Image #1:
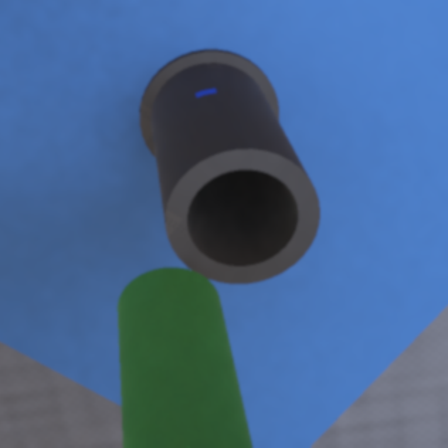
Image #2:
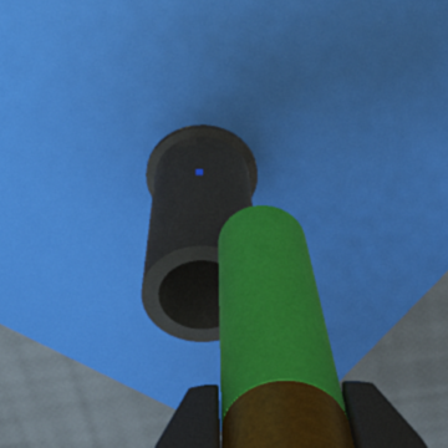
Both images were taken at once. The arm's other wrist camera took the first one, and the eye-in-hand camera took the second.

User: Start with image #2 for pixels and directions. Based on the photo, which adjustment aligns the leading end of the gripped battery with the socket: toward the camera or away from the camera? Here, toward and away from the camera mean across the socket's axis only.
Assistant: away
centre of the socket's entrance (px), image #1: (242, 219)
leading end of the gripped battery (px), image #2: (261, 242)
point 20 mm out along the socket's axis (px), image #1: (276, 323)
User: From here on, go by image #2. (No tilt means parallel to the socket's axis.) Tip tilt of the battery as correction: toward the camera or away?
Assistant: As correction, the tip should be tilted 6° toward the camera.
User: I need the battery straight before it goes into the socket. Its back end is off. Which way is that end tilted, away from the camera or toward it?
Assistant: Toward the camera.
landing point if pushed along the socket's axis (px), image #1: (167, 297)
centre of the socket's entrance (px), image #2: (201, 295)
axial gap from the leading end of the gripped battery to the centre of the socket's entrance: 1.7 mm
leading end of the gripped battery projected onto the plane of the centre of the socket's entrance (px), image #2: (261, 235)
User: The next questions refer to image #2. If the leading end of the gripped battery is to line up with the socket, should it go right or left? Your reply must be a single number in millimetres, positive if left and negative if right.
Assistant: 10.6
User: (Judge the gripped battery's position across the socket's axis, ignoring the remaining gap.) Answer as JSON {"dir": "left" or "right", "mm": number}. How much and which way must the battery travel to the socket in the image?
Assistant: {"dir": "left", "mm": 10.6}
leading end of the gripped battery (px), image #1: (168, 305)
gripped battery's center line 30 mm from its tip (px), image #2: (282, 412)
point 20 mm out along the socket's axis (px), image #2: (202, 411)
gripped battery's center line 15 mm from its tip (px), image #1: (181, 401)
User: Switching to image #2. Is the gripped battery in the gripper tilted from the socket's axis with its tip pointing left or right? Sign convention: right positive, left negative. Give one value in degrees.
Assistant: 1
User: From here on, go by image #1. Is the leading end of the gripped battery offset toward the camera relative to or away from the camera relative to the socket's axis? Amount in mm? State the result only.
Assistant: away, 10.2 mm
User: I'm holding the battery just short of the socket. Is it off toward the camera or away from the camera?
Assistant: It's off away from the camera.
